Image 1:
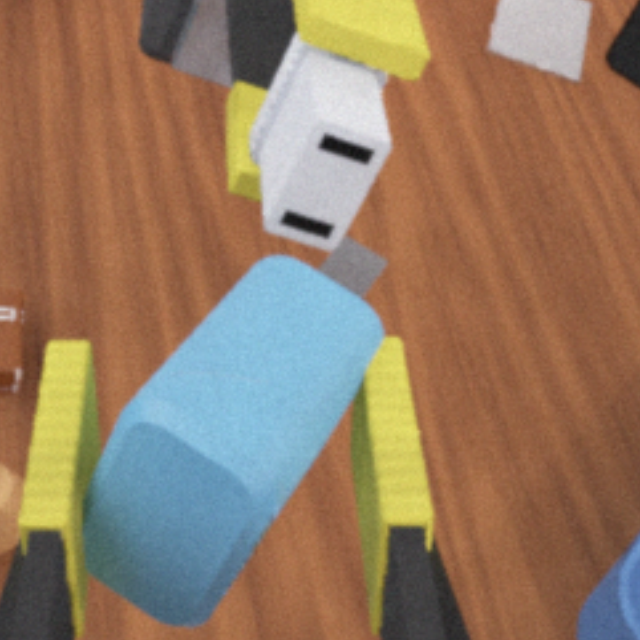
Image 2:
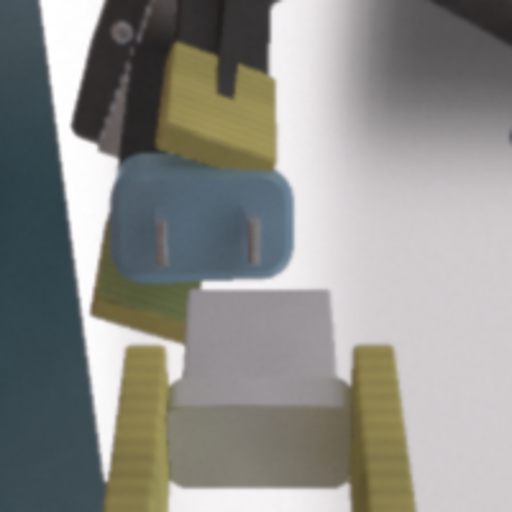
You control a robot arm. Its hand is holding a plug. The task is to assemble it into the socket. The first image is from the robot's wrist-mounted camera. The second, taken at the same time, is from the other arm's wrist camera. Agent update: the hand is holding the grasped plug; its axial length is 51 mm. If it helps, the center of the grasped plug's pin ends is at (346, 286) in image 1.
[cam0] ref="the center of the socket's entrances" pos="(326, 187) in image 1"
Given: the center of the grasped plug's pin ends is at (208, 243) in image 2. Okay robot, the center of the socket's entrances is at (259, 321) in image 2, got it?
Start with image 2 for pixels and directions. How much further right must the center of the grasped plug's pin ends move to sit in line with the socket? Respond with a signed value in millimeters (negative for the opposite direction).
7

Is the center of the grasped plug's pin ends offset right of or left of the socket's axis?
Left

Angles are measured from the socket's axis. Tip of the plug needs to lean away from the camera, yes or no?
Yes

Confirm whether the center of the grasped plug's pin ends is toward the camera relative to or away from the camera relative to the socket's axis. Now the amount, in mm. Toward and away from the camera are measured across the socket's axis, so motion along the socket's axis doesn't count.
5 mm toward

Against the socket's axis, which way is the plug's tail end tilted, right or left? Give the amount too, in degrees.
4.0 deg left

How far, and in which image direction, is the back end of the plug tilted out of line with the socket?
4.0° to the left

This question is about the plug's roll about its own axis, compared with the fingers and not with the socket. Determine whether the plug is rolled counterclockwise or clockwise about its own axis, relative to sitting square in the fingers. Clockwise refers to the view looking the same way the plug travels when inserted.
Clockwise
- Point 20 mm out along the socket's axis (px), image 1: (338, 278)
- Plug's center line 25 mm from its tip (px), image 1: (266, 389)
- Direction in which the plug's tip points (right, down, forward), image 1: [0.44, -0.46, 0.77]
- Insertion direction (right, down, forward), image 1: [-0.01, -0.59, 0.81]
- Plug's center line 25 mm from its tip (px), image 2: (201, 220)
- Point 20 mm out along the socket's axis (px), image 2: (259, 235)
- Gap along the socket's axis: 10 mm
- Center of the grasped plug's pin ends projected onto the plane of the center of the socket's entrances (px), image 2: (205, 290)
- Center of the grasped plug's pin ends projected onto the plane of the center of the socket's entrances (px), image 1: (339, 239)

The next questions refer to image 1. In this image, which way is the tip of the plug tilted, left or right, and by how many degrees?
Right, 25.4 degrees

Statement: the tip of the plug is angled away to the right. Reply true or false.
true

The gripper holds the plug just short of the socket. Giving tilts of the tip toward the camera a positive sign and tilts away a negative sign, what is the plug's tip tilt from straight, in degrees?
-9.9°
